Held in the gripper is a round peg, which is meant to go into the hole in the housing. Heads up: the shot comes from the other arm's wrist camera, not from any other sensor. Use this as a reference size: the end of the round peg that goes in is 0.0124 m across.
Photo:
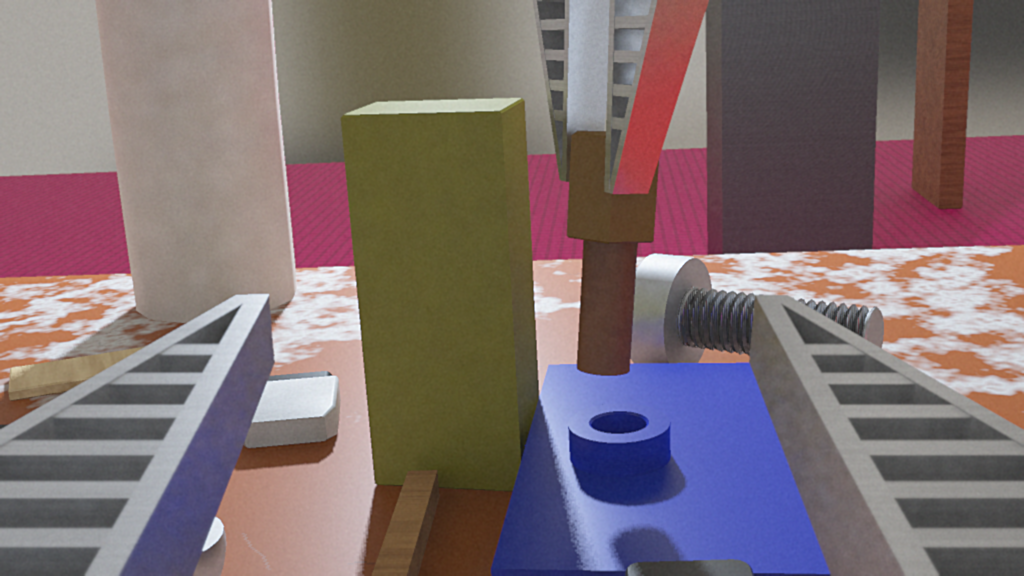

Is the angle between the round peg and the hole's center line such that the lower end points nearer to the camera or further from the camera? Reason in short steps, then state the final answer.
Lower end at (603, 369)
30 mm back along its center line: (610, 240)
If it were straight, that would be at (598, 242)
The difference has a component of 2.8 px further from the camera
At about 1.04 px/mm, that's 2.8 / 1.04 = 2.7 mm
Its back end leans asin(2.7 / 30) = 5° that way, so its lower end points nearer to the camera
Final answer: Nearer
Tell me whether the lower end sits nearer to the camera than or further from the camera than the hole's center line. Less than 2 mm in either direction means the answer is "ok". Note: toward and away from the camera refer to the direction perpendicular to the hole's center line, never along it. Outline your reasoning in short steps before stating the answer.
Lower end at (603, 369), hole at (618, 422)
Gap along the axis ≈ 14.6 mm
Pushed straight in, it lands at (605, 427)
Its miss has a component of 5.3 px nearer to the camera
Scale that way ≈ 1.64 px/mm
Offset = 5.3 / 1.64 = 3.2 mm
Final answer: Nearer
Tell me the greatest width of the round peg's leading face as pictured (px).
53 px
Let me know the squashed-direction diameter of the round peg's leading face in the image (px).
14 px
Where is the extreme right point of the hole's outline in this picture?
(646, 421)
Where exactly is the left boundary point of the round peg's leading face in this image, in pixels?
(576, 367)
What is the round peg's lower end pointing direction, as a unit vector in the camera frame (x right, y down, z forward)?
[-0.04, 0.98, 0.19]
